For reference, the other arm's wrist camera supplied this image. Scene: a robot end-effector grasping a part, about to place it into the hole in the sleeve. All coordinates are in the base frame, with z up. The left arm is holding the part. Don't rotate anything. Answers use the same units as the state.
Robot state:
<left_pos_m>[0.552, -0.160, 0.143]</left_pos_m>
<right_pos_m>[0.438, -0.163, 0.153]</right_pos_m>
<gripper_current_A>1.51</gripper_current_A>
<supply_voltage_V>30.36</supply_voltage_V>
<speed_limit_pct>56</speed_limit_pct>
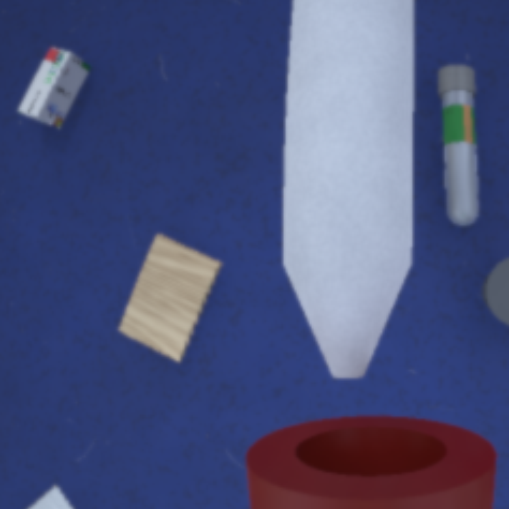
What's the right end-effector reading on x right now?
0.438
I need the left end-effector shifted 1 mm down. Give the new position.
[0.552, -0.160, 0.142]
